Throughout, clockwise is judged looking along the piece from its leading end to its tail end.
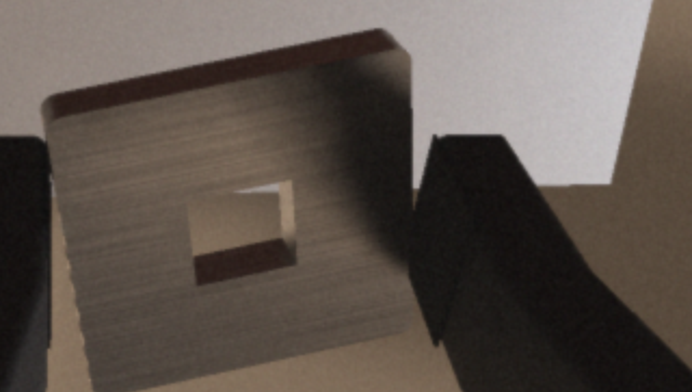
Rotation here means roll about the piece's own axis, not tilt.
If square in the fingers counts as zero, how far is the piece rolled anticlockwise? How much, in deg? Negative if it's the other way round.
-8.8
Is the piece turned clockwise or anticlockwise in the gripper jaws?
Clockwise
